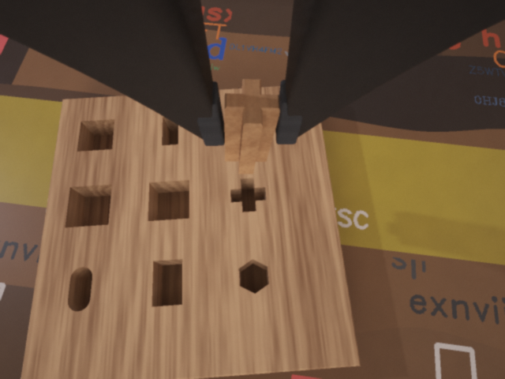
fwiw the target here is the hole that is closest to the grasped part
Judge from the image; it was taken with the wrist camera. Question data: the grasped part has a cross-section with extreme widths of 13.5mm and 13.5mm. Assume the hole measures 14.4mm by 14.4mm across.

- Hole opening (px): (248, 194)
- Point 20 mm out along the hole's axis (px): (247, 176)
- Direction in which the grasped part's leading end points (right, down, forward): [-0.08, 0.34, 0.94]
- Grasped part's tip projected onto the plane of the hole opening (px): (247, 186)
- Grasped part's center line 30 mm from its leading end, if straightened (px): (242, 101)

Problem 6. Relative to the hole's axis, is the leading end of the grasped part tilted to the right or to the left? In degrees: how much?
Left, 5 degrees

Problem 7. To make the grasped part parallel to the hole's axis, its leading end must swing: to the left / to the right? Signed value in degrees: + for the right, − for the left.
5

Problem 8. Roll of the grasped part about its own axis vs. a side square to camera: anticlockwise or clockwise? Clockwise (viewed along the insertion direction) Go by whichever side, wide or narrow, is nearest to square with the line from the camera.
Anticlockwise

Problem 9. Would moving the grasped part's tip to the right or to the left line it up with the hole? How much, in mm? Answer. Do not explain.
Right, 0.2 mm

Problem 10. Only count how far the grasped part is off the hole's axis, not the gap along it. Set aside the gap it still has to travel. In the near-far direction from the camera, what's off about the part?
It's too far from the camera.

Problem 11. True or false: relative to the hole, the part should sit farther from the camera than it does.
False

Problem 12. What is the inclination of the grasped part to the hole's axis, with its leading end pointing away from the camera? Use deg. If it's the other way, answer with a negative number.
0

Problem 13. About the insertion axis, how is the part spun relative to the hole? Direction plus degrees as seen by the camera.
CW 3°
